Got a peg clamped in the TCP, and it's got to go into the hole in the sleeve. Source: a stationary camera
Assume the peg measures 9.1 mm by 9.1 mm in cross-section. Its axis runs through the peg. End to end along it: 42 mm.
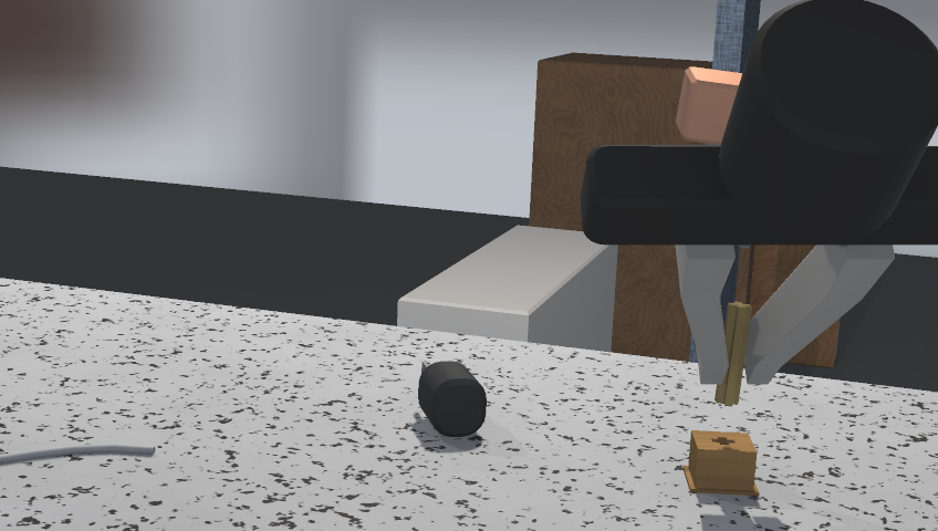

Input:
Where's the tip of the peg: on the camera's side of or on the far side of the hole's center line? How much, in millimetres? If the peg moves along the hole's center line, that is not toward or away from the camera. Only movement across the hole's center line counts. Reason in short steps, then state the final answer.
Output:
Tip at x=726, y=402, hole at x=723, y=440
Gap along the axis ≈ 15.9 mm
Pushed straight in, it lands at x=723, y=439
Its miss has a component of 1.0 px away from the camera
Scale that way ≈ 0.77 px/mm
Offset = 1.0 / 0.77 = 1.3 mm
So: Far side, 1.3 mm
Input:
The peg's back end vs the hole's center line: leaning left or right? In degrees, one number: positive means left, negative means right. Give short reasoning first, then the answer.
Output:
Tip at x=726, y=402
30 mm back along its center line: x=736, y=332
If it were straight, that would be at x=732, y=332
The difference has a component of 3.9 px right
At about 2.51 px/mm, that's 3.9 / 2.51 = 1.6 mm
Its back end leans asin(1.6 / 30) = 3° that way, so its tip points left
So: -3
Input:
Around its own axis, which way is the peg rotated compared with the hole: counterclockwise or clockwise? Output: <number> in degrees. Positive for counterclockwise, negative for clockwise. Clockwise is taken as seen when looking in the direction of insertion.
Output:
4
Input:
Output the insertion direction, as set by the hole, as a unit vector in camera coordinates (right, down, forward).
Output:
[-0.04, 0.98, 0.21]
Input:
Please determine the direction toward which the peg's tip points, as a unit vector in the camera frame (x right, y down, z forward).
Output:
[-0.09, 0.97, 0.22]
